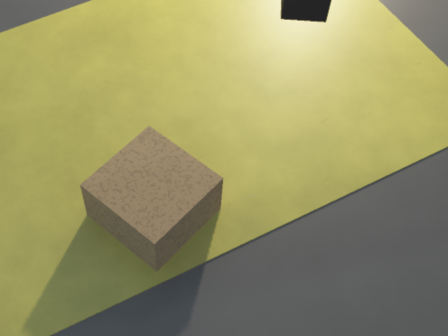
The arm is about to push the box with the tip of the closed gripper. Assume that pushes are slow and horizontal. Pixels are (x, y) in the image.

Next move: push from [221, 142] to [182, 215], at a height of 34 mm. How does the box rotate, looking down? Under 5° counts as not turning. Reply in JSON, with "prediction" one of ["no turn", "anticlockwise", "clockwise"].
{"prediction": "clockwise"}
